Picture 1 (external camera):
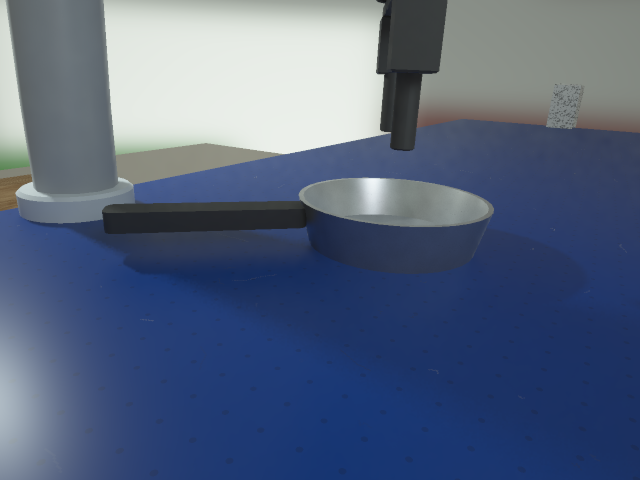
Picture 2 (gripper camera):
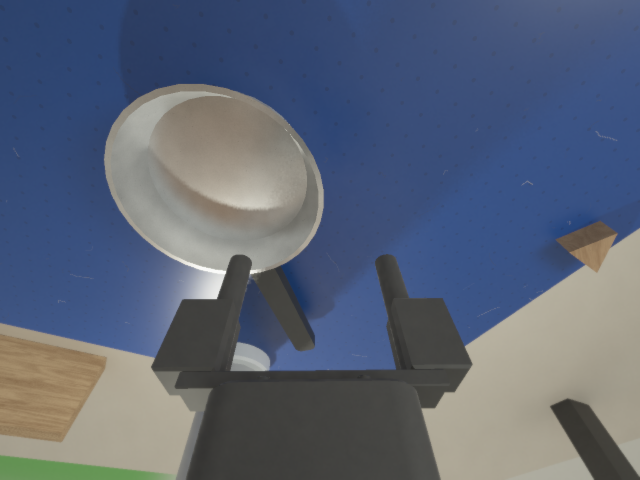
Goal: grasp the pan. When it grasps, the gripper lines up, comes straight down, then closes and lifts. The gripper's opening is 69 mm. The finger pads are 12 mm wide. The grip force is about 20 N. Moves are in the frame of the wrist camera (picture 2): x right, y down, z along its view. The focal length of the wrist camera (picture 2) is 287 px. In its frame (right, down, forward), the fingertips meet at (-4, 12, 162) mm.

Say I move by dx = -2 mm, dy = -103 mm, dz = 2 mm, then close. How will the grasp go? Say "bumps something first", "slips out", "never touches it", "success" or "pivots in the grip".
bumps something first
